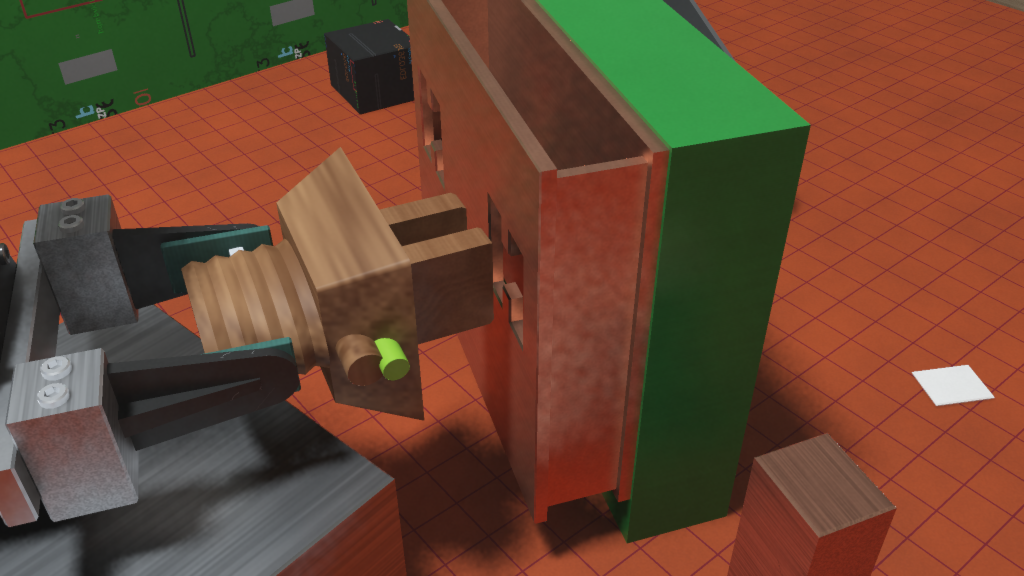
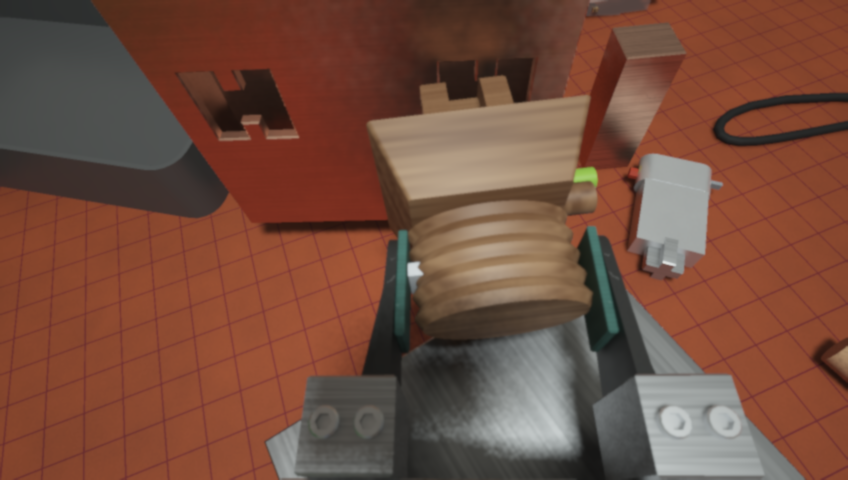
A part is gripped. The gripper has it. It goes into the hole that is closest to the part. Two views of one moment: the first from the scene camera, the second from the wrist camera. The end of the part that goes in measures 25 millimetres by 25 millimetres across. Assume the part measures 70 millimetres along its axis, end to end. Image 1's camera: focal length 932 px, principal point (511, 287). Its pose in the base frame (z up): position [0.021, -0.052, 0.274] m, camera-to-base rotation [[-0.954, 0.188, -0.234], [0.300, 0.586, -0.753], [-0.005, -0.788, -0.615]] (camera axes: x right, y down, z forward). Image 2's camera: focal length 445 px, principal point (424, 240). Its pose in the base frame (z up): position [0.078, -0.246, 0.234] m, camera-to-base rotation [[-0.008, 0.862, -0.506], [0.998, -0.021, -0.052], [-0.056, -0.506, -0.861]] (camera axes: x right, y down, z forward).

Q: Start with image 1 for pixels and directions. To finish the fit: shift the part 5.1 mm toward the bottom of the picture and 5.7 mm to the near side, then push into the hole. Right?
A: Not yet. Swing the part's tail end 4.0° toward the top of the picture and 5.4° to the far side, pivoting on its tip. Then make that move, and guide it straight in.
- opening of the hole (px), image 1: (505, 271)
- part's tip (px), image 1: (474, 256)
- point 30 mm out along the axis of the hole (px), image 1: (388, 293)
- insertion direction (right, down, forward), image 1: [0.95, -0.19, 0.23]
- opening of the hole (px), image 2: (484, 98)
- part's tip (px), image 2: (461, 111)
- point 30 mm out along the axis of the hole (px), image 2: (490, 171)
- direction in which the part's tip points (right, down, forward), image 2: [-0.11, -0.85, 0.51]
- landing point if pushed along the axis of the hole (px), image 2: (460, 98)
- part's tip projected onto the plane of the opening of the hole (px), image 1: (496, 252)
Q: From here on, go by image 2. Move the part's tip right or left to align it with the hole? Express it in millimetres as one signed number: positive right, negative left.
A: 7.5
